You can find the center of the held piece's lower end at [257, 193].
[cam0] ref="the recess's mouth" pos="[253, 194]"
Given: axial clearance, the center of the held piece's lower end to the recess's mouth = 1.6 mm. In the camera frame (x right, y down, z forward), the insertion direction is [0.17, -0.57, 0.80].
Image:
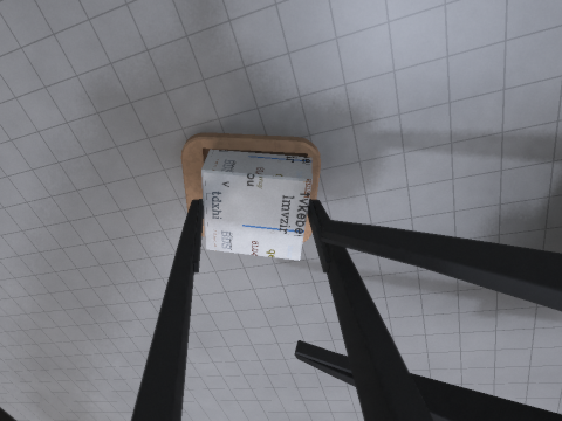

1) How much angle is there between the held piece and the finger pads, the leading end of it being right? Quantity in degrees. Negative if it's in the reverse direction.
10
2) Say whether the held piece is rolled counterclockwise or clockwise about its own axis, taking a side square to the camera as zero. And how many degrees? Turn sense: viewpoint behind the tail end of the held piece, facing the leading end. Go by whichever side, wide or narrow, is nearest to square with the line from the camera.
Counterclockwise, 6°
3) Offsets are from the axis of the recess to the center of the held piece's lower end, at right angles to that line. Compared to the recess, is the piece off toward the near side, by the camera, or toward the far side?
Toward the near side, 1.8 mm.
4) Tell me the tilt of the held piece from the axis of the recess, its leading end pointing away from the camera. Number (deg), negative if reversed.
0
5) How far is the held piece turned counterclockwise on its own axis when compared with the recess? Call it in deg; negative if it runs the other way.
-2
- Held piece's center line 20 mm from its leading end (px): [253, 218]
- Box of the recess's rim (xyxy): [202, 148, 307, 235]
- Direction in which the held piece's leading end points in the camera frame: [0.17, -0.57, 0.80]
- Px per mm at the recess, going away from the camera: 1.6
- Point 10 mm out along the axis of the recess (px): [251, 205]
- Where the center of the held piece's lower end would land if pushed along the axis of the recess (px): [258, 192]
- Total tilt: 0°
